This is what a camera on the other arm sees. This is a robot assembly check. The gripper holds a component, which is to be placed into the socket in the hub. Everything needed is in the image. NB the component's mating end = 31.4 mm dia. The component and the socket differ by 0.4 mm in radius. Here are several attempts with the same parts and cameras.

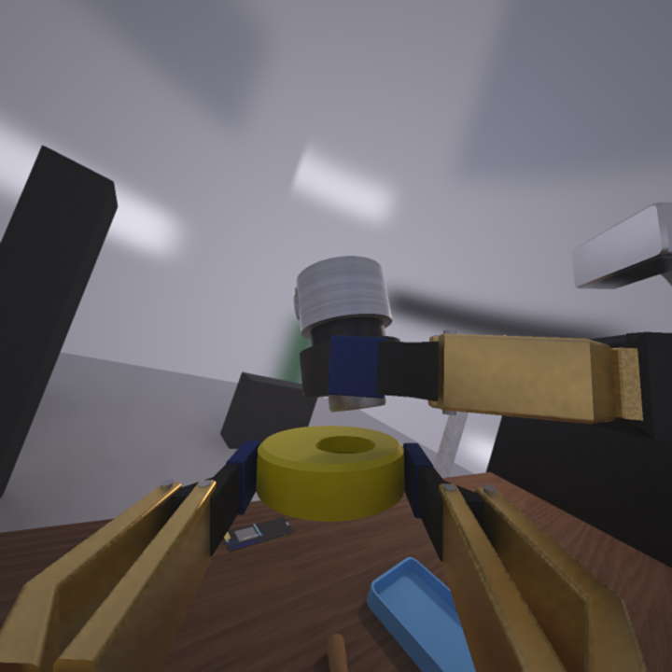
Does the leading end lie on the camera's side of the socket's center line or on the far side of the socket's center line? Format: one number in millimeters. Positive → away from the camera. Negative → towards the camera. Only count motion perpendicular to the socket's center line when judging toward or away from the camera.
-0.3

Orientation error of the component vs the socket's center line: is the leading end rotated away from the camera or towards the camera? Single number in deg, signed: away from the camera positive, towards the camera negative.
-6

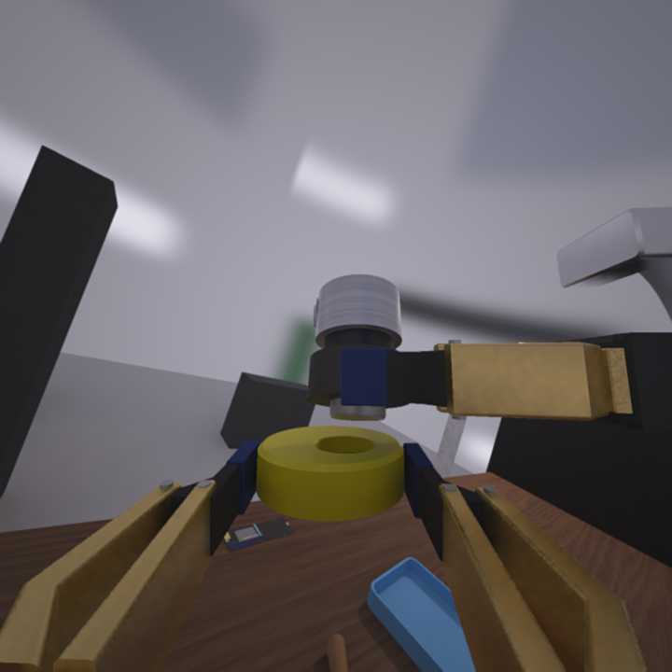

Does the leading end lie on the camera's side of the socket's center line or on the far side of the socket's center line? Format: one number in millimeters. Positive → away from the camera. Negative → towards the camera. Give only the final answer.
+2.7

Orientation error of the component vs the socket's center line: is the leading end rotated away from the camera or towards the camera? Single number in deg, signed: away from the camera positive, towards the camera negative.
-16

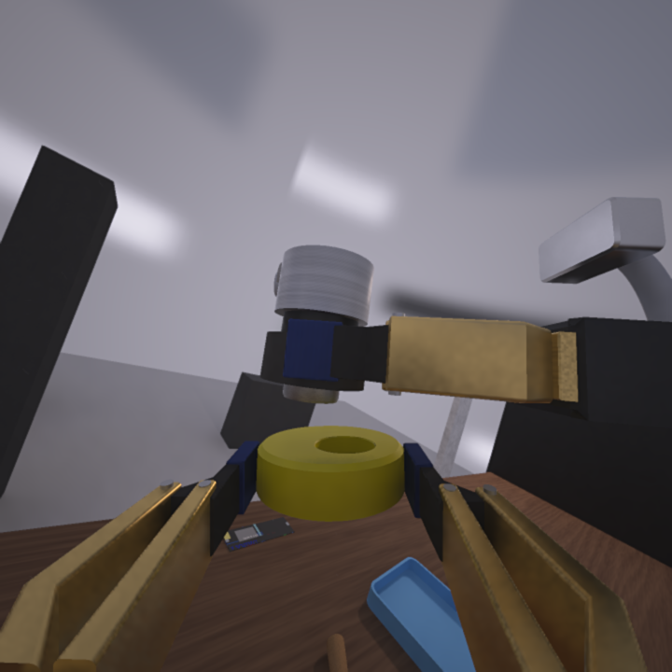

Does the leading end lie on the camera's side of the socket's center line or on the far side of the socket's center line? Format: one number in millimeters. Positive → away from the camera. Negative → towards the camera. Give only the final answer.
+2.6

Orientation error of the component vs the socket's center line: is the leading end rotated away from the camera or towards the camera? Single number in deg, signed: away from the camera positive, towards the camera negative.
+2

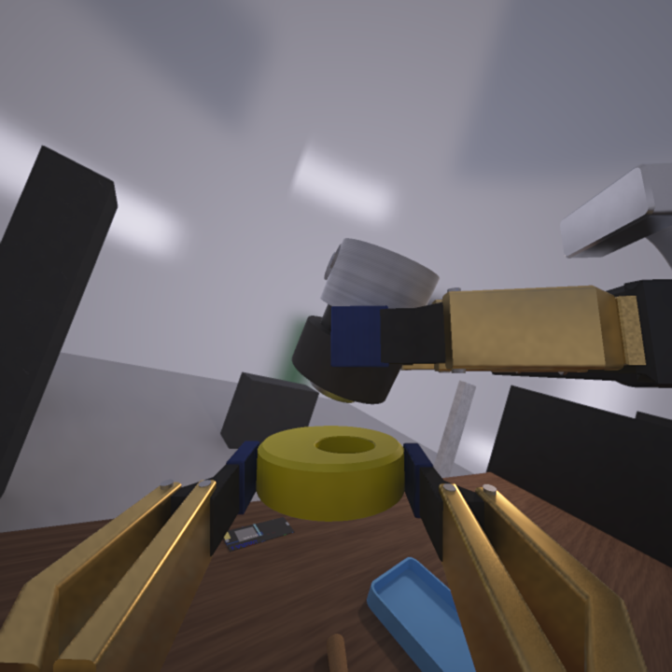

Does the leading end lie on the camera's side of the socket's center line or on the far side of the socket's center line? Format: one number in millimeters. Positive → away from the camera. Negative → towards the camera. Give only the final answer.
+6.2

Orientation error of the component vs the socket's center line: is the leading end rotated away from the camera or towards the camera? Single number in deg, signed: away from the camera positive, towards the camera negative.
+19

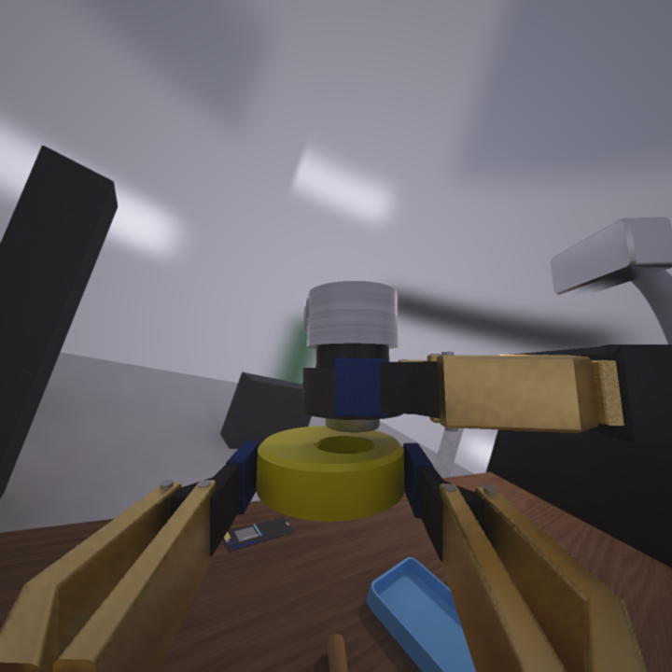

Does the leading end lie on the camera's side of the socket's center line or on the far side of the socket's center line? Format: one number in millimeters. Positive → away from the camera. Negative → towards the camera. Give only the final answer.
+8.1

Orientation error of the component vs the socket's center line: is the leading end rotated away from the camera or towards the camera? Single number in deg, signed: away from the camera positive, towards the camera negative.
0

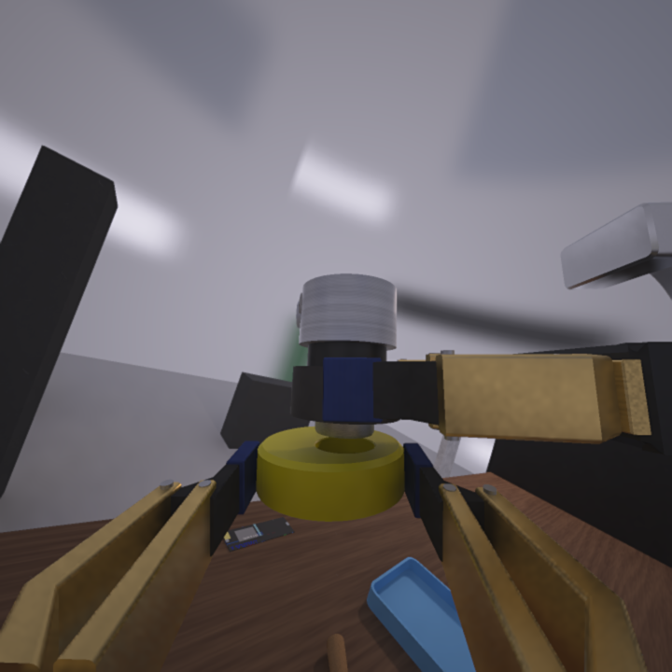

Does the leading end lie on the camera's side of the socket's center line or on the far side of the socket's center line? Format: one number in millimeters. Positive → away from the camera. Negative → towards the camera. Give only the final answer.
-3.9

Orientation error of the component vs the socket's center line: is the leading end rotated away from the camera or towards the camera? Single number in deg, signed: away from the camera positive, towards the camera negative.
-2

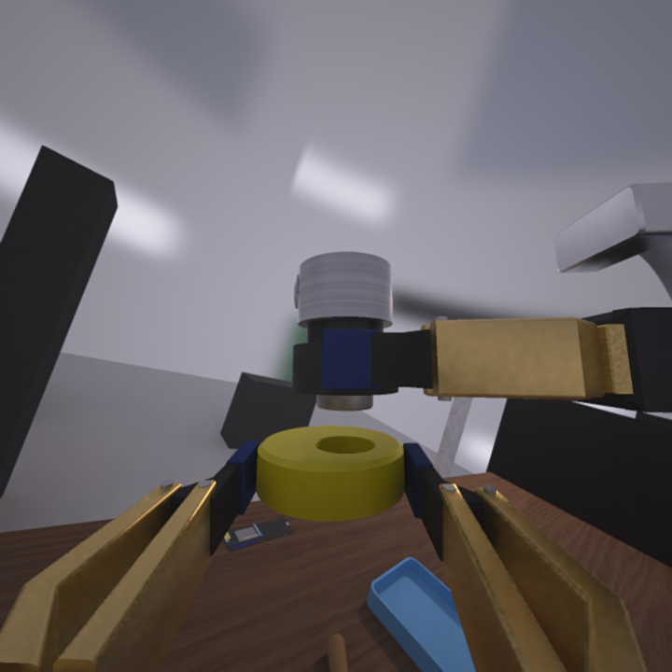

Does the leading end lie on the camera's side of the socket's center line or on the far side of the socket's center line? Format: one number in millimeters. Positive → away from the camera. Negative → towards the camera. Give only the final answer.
0.0

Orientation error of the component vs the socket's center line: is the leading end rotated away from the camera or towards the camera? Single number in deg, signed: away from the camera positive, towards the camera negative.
0

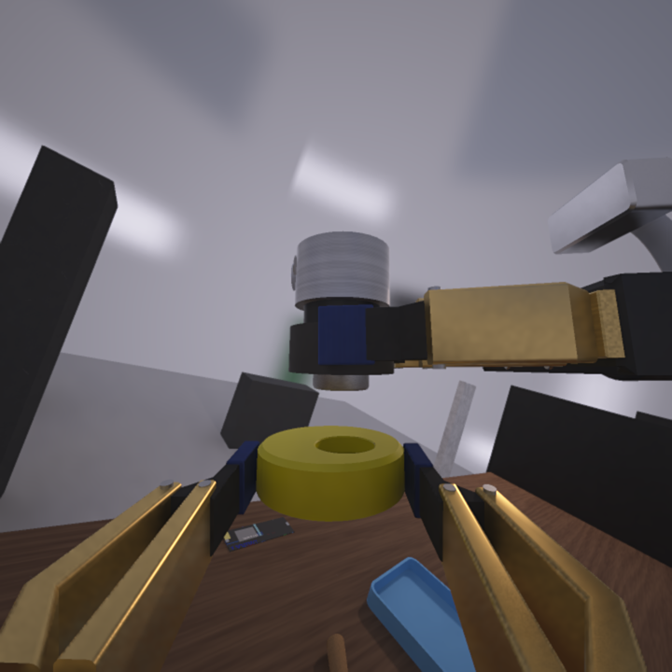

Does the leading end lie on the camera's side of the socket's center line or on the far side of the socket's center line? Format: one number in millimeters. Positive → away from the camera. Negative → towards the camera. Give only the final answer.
+0.1

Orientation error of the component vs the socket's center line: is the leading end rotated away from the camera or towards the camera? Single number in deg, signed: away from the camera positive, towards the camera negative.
+2
